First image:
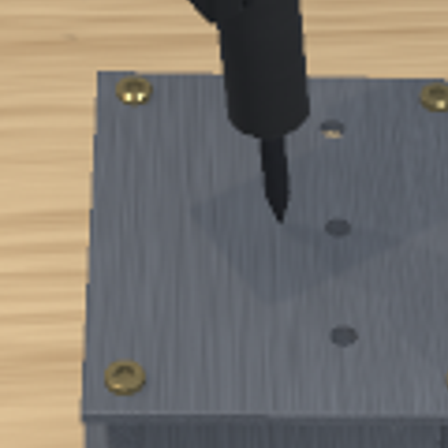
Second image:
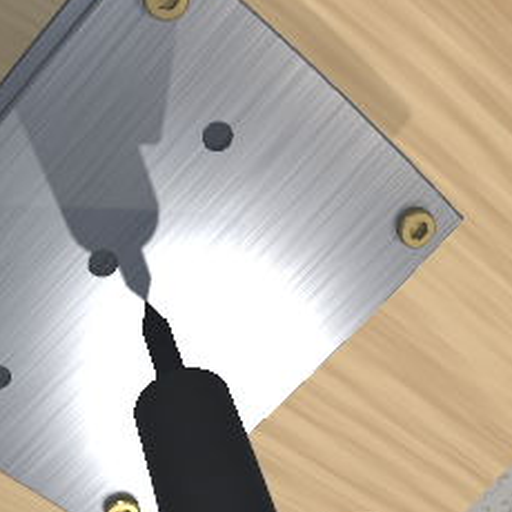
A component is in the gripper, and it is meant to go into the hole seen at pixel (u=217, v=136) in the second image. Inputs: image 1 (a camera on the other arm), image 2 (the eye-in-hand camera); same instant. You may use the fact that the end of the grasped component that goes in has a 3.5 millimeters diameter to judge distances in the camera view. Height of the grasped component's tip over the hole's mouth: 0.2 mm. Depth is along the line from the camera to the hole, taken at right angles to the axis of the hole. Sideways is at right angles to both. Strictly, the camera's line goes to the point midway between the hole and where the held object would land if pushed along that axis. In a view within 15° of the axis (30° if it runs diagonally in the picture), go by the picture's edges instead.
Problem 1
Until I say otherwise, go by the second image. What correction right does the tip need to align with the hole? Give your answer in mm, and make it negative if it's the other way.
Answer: +16.6
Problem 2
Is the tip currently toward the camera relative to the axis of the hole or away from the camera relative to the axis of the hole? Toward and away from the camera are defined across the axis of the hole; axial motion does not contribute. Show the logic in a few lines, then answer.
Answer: The second image: tip at [146, 302], hole at [217, 136]
The first image: tip at [280, 223], hole at [343, 336]
Let g be the gap along the axis, d the offset away from the second image's camera, and s the offset to the right in the second image
s ≈ -16.6 mm
In the second image it looks 11.8 mm out along the axis: 0.4 g + 0.9 d + 0.17 s = 11.8
In the first image it looks 15.1 mm out along the axis: 0.7 g + 0.23 d - 0.68 s = 15.1
Solving: g = 0.1 mm, d = 16.2 mm
Answer: Away
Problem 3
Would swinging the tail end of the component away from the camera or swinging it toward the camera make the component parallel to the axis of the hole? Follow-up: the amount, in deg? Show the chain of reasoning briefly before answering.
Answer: If it were straight, the component would be seen about 30° from end-on
It's seen about 37° from end-on
Its tail end leans 37 - 30 = 7° away from the camera, so its tip points toward the camera
Answer: 7° toward
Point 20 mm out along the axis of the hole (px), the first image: [352, 228]
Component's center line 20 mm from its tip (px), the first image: [268, 110]
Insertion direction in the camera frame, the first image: [-0.11, 0.70, 0.71]
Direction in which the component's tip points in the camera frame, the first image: [0.01, 0.73, 0.68]
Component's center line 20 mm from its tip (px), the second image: [182, 407]
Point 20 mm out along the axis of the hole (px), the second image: [263, 202]
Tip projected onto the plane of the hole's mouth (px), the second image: [146, 302]
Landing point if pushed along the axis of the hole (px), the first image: [280, 224]
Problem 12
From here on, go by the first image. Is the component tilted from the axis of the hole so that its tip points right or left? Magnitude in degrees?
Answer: 7° right
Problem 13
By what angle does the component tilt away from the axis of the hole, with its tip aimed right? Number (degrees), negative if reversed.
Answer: +7
